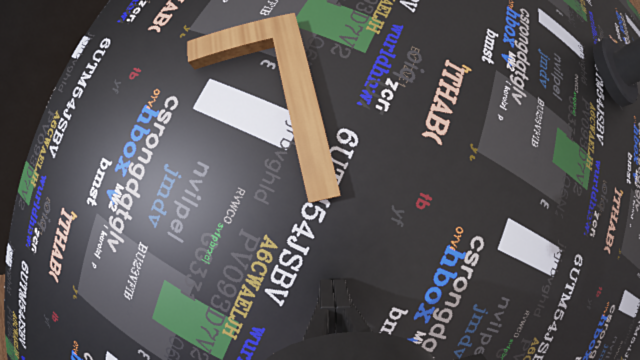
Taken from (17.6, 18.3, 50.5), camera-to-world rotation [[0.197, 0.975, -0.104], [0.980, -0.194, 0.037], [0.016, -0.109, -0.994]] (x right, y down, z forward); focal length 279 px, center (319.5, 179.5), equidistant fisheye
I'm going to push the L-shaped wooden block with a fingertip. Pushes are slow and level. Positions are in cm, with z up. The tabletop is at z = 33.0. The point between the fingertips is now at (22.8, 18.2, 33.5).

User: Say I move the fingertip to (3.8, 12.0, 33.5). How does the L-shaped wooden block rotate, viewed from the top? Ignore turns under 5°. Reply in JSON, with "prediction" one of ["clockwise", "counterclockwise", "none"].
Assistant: {"prediction": "clockwise"}

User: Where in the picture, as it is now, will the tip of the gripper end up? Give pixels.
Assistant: (200, 42)

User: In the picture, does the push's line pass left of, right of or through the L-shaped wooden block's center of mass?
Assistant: Left of it
